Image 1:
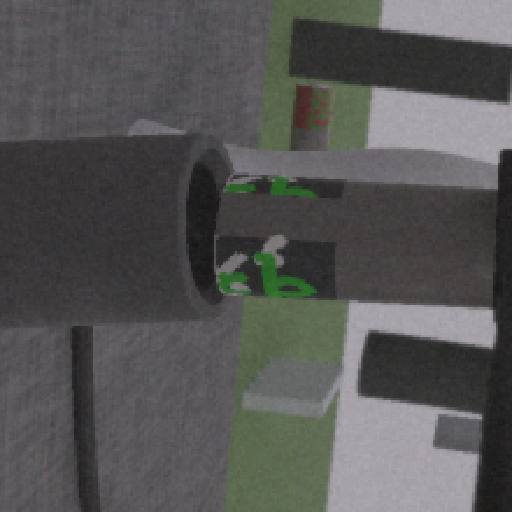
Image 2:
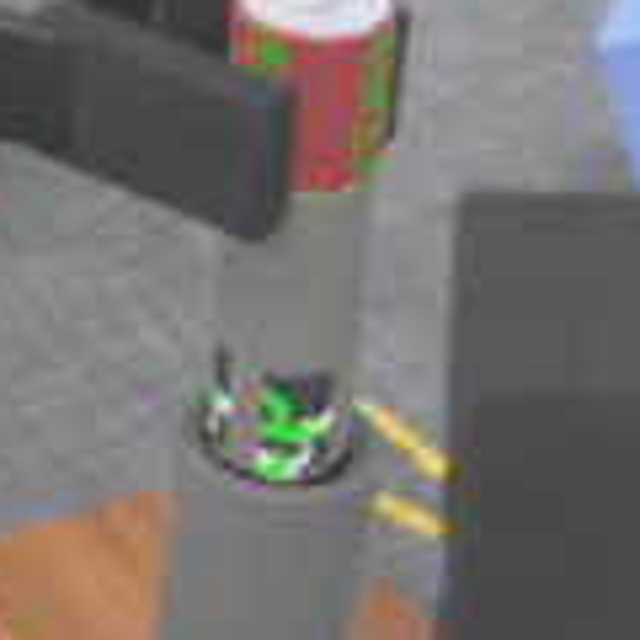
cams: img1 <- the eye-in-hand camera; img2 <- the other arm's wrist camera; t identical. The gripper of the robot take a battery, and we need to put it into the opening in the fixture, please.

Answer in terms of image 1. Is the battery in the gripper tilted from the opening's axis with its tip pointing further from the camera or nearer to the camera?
nearer
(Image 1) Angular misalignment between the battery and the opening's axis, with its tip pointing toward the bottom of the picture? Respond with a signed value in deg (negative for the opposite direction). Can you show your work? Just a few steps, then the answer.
Tip at (228, 233)
30 mm back along its center line: (428, 244)
If it were straight, that would be at (427, 225)
The difference has a component of 19.9 px toward the bottom of the picture
At about 6.64 px/mm, that's 19.9 / 6.64 = 3.0 mm
Its back end leans asin(3.0 / 30) = 6° that way, so its tip points toward the top of the picture
Answer: -6
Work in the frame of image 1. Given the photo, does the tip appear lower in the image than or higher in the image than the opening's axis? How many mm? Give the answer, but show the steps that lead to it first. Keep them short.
Tip at (228, 233), opening at (214, 225)
Gap along the axis ≈ 1.6 mm
Pushed straight in, it lands at (218, 233)
Its miss has a component of 8.3 px toward the bottom of the picture
Scale that way ≈ 6.69 px/mm
Offset = 8.3 / 6.69 = 1.2 mm
Answer: lower, 1.2 mm
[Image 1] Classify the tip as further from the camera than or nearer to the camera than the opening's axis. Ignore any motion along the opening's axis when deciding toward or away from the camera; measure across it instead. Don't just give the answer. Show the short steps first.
Image 1: tip at (228, 233), opening at (214, 225)
Image 2: tip at (280, 432), opening at (282, 433)
Let g be the gap along the axis, d the offset away from image 1's camera, and s the offset downward in image 1
s ≈ 1.2 mm
In image 1 it looks 2.1 mm out along the axis: 0.95 g + 0.32 d = 2.1
In image 2 it looks 0.2 mm out along the axis: 0.82 g - 0.51 d - 0.28 s = 0.2
Solving: g = 1.7 mm, d = 1.6 mm
Answer: further
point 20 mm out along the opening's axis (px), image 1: (347, 220)
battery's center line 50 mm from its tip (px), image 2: (306, 110)
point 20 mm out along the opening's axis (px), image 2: (302, 307)
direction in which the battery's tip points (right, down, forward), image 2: [-0.12, 0.78, 0.61]
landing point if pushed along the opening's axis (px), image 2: (278, 442)
